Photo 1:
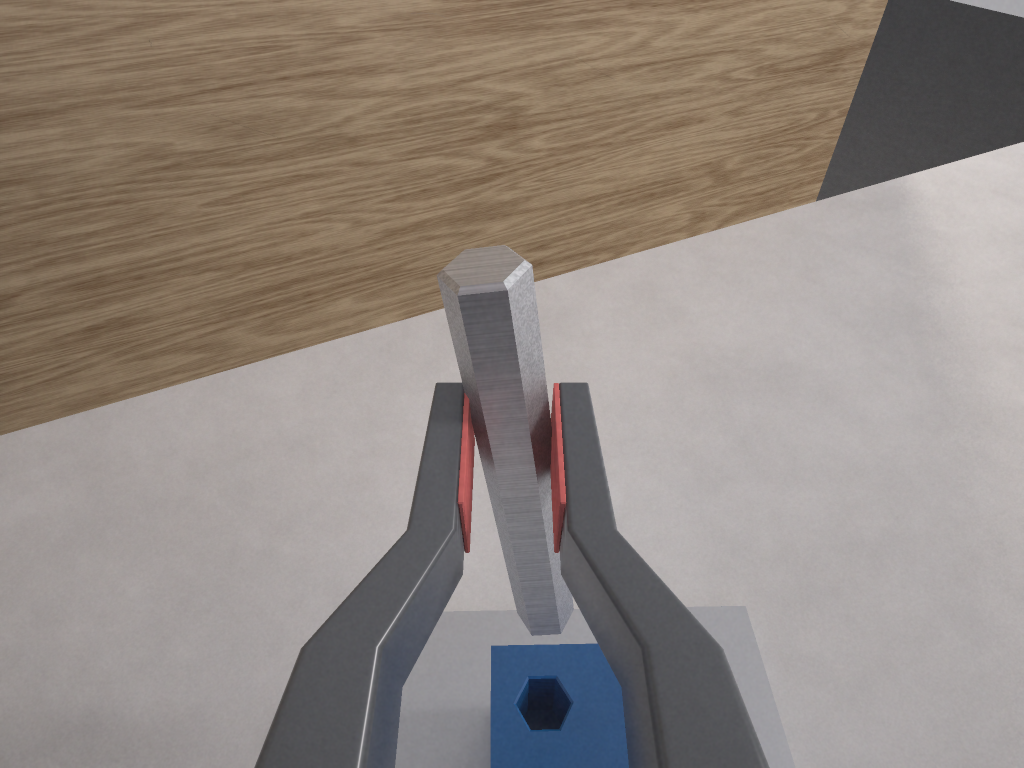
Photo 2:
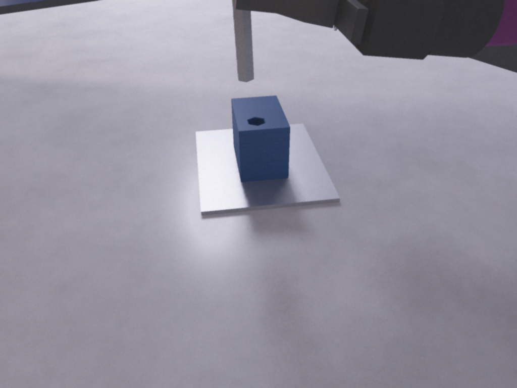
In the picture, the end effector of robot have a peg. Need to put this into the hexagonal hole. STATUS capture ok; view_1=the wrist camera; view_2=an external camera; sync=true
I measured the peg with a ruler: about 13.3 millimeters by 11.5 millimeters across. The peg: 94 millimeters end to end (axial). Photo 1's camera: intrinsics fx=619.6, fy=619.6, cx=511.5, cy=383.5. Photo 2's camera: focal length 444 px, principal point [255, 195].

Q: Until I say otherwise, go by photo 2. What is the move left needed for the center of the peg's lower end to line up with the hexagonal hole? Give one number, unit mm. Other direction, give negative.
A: -7.3
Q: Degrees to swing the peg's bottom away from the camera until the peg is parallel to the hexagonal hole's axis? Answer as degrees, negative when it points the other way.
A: -7
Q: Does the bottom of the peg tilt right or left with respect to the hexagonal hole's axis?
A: right
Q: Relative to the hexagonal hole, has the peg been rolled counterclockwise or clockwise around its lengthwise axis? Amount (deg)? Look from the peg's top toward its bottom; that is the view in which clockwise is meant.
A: 1 deg clockwise
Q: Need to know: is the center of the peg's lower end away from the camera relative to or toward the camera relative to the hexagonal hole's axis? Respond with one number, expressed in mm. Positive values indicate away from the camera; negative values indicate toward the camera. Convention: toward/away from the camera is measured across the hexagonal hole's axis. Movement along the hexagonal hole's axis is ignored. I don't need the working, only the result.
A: -1.1
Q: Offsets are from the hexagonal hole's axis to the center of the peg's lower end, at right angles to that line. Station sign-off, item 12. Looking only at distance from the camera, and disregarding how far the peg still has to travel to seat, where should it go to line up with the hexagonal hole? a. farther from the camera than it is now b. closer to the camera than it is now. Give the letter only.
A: a
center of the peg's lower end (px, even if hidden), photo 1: [545, 613]
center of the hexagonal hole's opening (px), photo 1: [543, 702]
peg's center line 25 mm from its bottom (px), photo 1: [534, 552]
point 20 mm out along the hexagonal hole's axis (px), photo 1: [546, 672]
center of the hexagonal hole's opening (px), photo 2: [256, 121]
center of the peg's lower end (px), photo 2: [245, 78]
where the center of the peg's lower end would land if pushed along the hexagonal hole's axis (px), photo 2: [247, 122]
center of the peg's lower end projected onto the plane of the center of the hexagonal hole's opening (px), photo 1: [541, 674]
